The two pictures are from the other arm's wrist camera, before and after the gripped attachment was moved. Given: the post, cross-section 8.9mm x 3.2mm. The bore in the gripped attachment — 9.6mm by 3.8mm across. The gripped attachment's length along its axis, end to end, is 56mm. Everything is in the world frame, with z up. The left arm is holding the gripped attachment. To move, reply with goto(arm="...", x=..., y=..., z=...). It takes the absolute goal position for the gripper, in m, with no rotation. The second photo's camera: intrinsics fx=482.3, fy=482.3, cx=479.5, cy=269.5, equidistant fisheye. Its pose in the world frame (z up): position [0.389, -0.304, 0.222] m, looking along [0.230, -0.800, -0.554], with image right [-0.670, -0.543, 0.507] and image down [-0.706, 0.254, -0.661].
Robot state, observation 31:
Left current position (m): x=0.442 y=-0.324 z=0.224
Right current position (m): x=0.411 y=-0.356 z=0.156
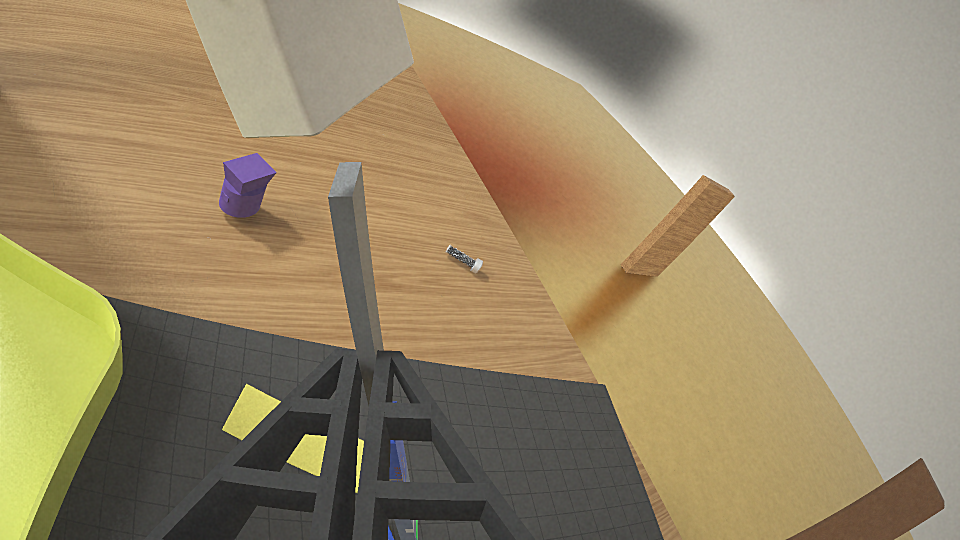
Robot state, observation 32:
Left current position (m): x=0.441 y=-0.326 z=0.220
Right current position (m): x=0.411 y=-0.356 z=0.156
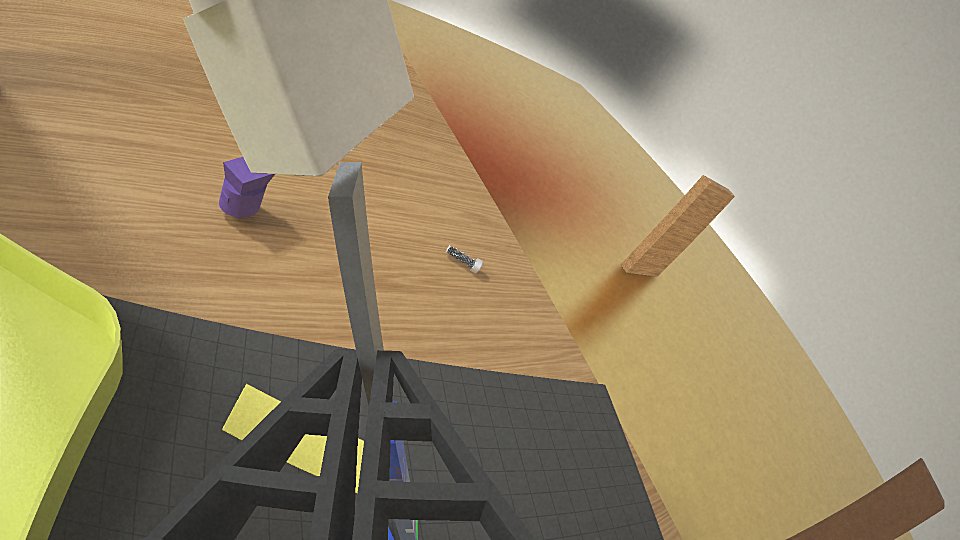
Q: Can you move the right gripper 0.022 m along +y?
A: goto(arm="right", x=0.411, y=-0.334, z=0.156)

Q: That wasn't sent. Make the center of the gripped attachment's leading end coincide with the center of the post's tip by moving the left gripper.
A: goto(arm="left", x=0.441, y=-0.331, z=0.212)
